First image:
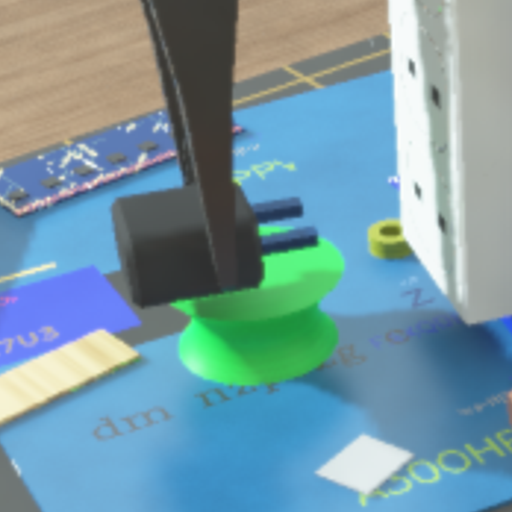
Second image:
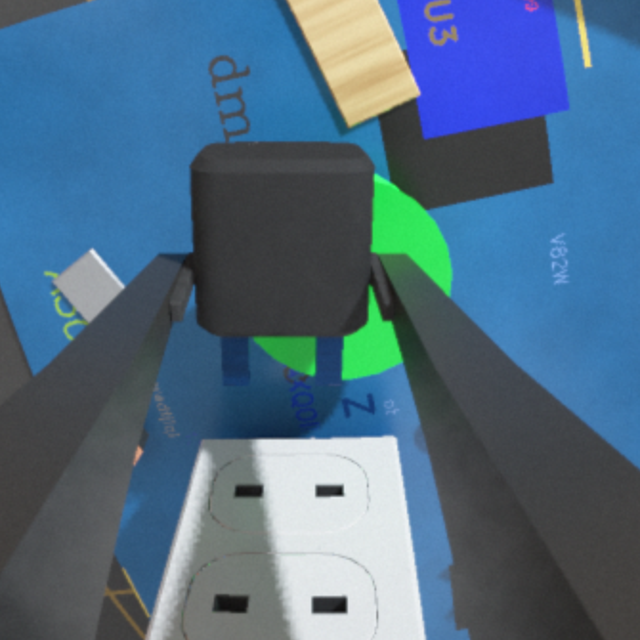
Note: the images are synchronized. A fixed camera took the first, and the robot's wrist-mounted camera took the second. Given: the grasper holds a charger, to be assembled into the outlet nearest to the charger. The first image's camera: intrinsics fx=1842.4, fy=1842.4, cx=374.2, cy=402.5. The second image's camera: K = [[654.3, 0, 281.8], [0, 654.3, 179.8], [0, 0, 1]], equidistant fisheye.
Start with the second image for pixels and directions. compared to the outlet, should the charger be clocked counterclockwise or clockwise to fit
clockwise
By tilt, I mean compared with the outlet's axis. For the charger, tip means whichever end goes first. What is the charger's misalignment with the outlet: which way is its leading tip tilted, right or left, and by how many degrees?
Left, 3 degrees
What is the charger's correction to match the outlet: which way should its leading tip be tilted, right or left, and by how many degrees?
Right, 3 degrees
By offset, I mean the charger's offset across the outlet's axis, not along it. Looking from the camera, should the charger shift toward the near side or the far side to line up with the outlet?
Far side
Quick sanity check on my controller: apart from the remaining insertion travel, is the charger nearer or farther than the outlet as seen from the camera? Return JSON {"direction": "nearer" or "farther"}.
{"direction": "nearer"}
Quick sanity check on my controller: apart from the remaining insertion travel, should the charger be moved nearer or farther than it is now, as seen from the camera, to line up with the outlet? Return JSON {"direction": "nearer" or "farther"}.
{"direction": "farther"}
